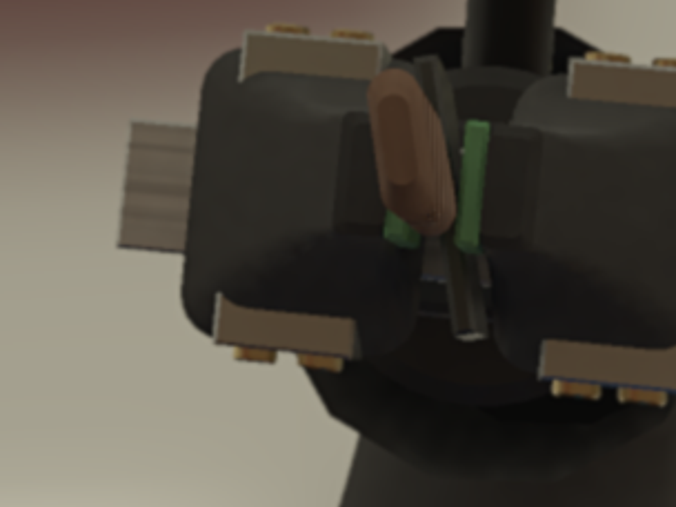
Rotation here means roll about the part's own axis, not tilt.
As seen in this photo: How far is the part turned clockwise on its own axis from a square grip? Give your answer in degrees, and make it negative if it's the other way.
-14
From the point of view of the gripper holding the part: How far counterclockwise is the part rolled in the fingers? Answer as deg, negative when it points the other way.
-14
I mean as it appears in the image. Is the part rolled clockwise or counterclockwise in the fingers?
Counterclockwise
